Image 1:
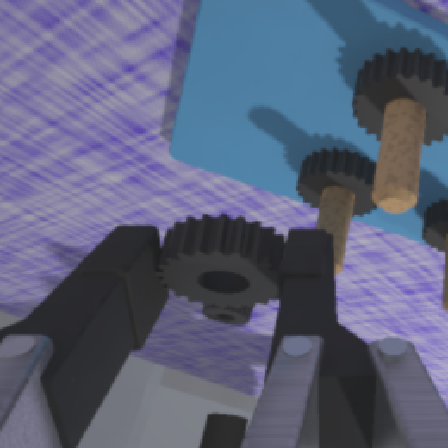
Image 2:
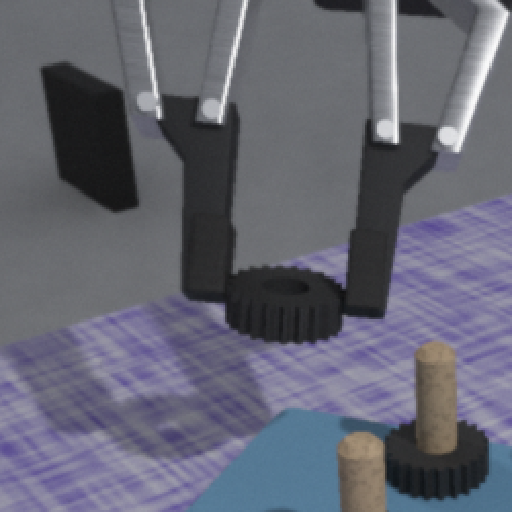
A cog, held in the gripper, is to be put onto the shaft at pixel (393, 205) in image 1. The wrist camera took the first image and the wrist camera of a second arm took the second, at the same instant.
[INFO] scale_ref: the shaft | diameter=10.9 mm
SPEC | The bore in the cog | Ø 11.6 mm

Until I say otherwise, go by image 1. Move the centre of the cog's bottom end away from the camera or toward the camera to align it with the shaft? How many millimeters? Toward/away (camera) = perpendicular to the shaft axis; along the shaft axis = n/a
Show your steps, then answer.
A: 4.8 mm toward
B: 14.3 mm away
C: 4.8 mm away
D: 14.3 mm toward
Image 1: leading end at (229, 247), shaft at (393, 205)
Image 2: leading end at (284, 321), shaft at (434, 347)
Let g be the gap along the axis, d the offset away from image 1's camera, and s the offset to the right in image 1
s ≈ -35.6 mm
In image 1 it looks 14.8 mm out along the axis: 0.85 g + 0.52 d + 0.09 s = 14.8
In image 2 it looks 6.8 mm out along the axis: 0.89 g - 0.45 d - 0.06 s = 6.8
Solving: g = 12.5 mm, d = 14.3 mm
So: D
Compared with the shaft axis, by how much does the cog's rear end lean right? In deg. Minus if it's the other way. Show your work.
Leading end at (229, 247)
10 mm back along its center line: (223, 285)
If it were straight, that would be at (218, 285)
The difference has a component of 5.4 px right
At about 4.54 px/mm, that's 5.4 / 4.54 = 1.2 mm
Its rear end leans asin(1.2 / 10) = 7° that way, so its leading end points left
So: 7
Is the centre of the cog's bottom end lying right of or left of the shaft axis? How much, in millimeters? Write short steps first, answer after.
Leading end at (229, 247), shaft at (393, 205)
Gap along the axis ≈ 12.3 mm
Pushed straight on, it lands at (242, 203)
Its miss has a component of 147.6 px left
Scale that way ≈ 4.15 px/mm
Offset = 147.6 / 4.15 = 35.6 mm
So: left, 35.6 mm
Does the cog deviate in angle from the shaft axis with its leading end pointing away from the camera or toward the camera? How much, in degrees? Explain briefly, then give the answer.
If it were straight, the cog would be seen about 66° from end-on
It's seen about 61° from end-on
Its rear end leans 66 - 61 = 5° toward the camera, so its leading end points away from the camera
So: away, 5°
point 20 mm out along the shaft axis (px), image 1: (383, 283)
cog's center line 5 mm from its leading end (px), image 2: (285, 302)
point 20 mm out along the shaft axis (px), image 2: (433, 275)
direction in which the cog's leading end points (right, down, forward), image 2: [-0.12, 0.86, 0.49]
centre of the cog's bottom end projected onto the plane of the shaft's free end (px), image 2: (287, 365)
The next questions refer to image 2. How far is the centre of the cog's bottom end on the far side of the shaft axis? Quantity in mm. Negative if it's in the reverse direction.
-6.9
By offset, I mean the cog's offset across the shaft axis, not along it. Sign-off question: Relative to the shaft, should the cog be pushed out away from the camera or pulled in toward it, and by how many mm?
Out away from the camera, 6.9 mm
